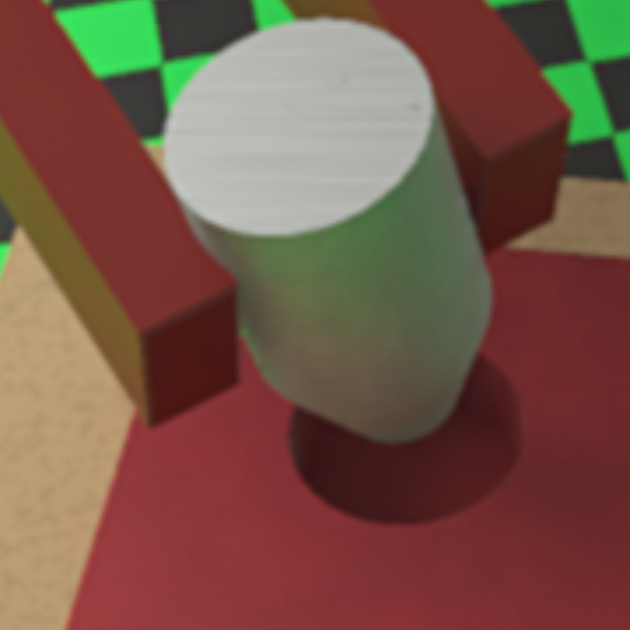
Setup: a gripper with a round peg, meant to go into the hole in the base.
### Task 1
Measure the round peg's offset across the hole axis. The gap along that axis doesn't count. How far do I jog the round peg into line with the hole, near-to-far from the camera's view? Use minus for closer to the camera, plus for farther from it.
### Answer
+2 mm
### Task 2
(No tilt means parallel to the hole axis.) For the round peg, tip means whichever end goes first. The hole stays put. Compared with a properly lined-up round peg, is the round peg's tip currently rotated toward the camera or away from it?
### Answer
The tip is rotated 4° away from the camera.
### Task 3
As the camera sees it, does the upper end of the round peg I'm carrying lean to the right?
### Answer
No
